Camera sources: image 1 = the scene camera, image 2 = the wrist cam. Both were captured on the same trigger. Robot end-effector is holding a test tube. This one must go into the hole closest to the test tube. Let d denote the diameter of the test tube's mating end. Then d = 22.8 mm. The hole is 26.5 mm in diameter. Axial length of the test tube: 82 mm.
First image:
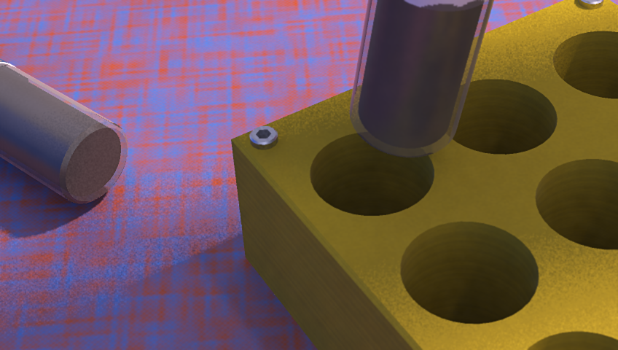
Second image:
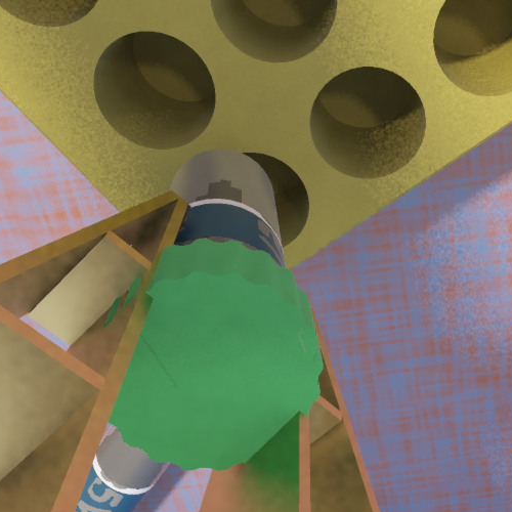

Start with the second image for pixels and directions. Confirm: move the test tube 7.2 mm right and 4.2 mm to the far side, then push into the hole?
Not yet. Tilt the test tube's tail end 4 degrees left and 10 degrees to the far side, pivoting on its leading end. Then make that move, and guide it straight in.
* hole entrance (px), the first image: (371, 172)
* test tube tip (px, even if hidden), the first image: (402, 118)
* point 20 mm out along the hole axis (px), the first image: (371, 98)
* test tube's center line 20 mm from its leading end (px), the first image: (418, 50)
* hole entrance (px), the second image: (253, 204)
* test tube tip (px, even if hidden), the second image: (222, 198)
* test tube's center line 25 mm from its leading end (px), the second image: (220, 233)
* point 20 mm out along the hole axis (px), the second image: (244, 243)
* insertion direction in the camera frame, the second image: [-0.04, -0.50, 0.87]
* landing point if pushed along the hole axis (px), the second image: (228, 180)
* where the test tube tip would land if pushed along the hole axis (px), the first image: (402, 155)
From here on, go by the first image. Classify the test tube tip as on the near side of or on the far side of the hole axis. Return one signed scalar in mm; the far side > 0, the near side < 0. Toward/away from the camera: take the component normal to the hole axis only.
5.3
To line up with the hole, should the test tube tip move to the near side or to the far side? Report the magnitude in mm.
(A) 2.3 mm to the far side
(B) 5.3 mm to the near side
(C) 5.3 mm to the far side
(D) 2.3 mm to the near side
B
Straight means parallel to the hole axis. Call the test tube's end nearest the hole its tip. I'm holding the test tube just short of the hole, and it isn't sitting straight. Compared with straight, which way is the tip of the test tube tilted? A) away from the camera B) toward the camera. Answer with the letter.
A
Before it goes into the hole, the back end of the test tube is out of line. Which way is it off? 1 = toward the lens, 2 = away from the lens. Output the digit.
1
